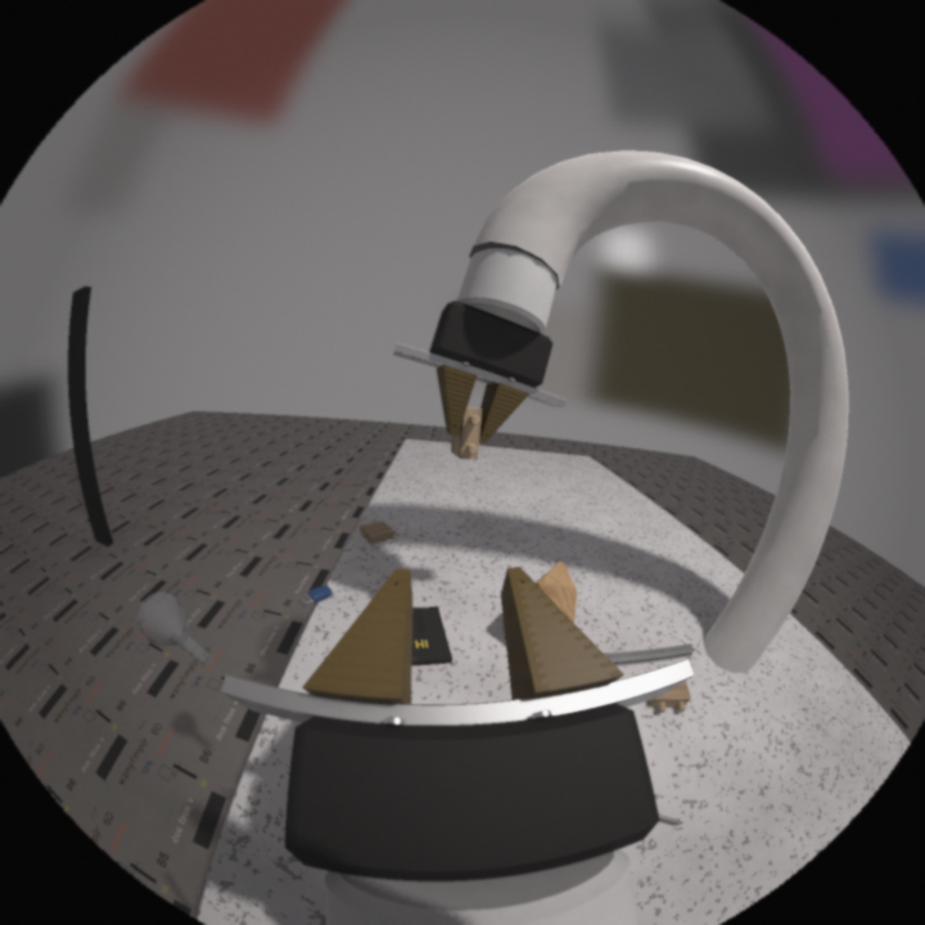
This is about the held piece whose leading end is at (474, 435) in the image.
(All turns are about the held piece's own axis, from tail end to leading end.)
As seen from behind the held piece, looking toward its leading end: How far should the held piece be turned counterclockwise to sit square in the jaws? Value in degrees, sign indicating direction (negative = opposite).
12
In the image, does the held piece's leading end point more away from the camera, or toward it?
toward
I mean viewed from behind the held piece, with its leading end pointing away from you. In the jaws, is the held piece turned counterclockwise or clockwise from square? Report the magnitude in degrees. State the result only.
clockwise, 12°
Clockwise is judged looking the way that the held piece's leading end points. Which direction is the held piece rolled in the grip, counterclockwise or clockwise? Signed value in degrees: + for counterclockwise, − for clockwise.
-12
